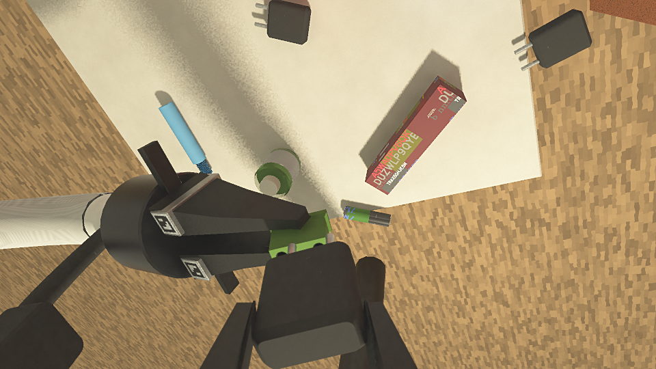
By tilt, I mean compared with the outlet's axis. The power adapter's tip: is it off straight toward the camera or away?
Away, by 2.8°.
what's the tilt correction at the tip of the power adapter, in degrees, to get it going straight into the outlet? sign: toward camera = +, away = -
+2.8°
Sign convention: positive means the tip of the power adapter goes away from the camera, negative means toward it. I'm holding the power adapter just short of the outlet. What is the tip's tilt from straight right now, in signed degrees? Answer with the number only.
2.8
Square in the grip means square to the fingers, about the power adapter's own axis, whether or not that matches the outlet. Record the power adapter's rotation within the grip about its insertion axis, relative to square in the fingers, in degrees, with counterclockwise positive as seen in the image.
+17.9°
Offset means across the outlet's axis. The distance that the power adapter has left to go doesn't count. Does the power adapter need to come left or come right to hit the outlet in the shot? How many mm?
Left, 5.2 mm
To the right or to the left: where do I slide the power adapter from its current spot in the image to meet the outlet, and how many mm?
To the left, 5.2 mm
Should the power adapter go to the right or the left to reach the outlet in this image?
The left
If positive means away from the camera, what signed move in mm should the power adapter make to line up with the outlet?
+7.0 mm
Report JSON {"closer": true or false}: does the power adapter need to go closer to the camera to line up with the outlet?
{"closer": false}
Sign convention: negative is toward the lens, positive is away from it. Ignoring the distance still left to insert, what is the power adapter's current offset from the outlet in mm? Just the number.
-7.0
